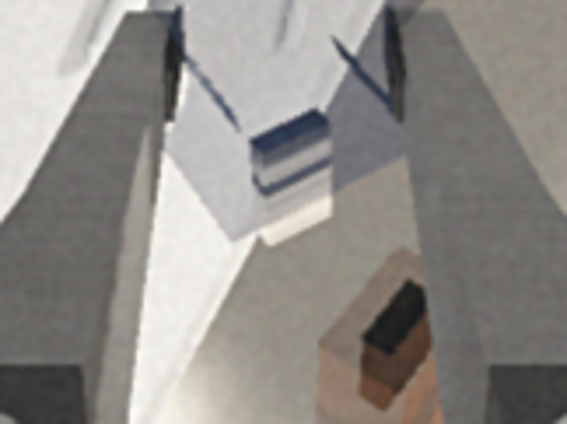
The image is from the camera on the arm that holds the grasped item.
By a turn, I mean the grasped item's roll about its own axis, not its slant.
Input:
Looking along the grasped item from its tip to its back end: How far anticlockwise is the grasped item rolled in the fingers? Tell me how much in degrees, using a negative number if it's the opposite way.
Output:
-31
